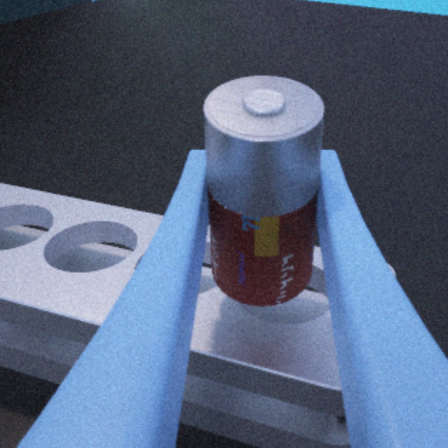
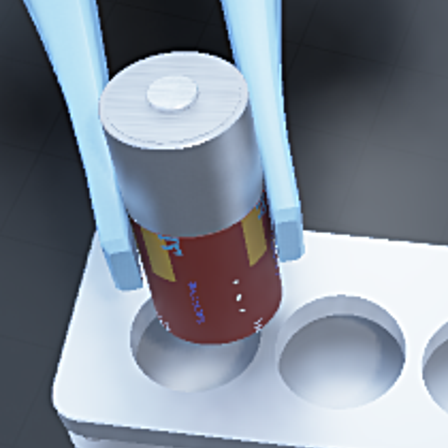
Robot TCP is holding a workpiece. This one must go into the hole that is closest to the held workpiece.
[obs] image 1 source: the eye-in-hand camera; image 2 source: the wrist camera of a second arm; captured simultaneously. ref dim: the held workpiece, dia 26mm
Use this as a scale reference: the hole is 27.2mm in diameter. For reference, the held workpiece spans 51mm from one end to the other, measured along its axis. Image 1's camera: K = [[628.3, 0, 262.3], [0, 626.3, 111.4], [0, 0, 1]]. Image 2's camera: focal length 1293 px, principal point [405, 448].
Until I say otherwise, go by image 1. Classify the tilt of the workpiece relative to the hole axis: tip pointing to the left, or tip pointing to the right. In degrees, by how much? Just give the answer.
Left, 1°
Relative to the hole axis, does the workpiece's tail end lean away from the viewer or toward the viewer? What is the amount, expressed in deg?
Toward, 11°
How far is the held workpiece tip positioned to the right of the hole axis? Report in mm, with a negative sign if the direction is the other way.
-6
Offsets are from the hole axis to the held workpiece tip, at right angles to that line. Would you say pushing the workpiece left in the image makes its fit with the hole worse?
Yes
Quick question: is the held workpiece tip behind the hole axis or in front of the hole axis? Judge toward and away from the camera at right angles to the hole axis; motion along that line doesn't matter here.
In front
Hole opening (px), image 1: [285, 289]
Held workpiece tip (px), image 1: [262, 267]
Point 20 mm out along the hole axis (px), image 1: [286, 224]
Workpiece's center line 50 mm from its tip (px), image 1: [263, 104]
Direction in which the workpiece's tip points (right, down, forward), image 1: [-0.01, 0.84, 0.55]
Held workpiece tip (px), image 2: [219, 297]
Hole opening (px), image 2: [195, 334]
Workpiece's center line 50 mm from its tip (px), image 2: [172, 97]
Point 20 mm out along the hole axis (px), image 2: [181, 281]
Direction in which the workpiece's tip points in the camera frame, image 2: [0.04, 0.59, 0.80]
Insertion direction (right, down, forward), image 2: [-0.01, 0.43, 0.90]
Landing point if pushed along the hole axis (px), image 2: [224, 319]
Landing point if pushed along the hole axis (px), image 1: [262, 294]
